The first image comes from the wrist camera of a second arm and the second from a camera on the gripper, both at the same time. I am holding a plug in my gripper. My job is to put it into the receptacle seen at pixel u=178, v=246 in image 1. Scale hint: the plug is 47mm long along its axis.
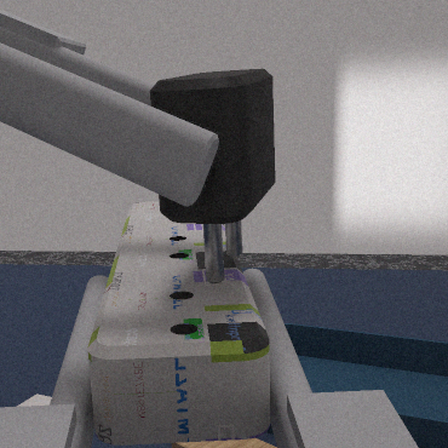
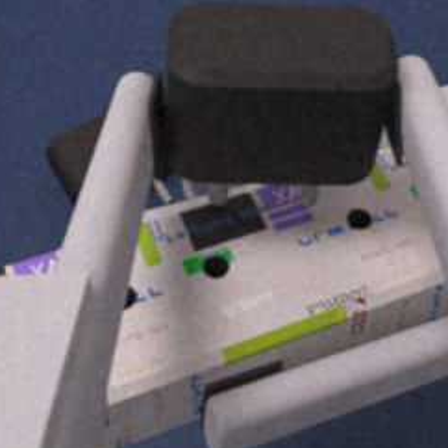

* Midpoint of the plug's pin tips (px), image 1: [225, 267]
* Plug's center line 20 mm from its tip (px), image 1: [221, 190]
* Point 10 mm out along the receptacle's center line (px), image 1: [177, 213]
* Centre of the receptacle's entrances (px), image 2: [170, 281]
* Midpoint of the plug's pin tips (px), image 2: [262, 198]
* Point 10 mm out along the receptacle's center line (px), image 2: [168, 252]
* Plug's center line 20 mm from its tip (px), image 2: [270, 137]
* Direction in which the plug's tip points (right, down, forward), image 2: [-0.09, 0.74, 0.67]
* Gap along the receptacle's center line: 0.7 mm
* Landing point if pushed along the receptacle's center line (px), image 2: [262, 201]
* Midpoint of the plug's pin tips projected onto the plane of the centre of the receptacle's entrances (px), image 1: [225, 270]
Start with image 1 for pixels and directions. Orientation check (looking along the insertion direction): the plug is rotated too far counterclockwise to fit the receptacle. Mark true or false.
False
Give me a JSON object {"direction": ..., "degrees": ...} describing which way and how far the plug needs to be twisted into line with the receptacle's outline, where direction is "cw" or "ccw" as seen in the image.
{"direction": "ccw", "degrees": 20}
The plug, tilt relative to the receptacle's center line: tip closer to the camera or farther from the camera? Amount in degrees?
2° farther
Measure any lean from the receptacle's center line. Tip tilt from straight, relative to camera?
2° away from the camera.
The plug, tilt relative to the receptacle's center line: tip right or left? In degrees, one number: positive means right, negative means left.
2
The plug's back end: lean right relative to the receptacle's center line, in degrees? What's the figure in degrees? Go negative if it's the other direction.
-2
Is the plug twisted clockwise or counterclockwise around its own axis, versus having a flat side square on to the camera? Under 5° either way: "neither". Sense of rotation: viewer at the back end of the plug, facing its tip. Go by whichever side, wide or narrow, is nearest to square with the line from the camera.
Clockwise
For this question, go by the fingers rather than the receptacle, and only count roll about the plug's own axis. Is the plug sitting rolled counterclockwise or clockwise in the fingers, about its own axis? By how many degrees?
0°
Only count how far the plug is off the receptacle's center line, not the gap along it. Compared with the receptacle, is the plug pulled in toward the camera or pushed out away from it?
Pulled in
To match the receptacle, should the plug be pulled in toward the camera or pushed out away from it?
Pushed out
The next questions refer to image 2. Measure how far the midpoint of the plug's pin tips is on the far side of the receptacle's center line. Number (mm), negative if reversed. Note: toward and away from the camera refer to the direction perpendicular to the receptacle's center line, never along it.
19.1
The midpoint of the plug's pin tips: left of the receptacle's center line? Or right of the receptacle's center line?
Right
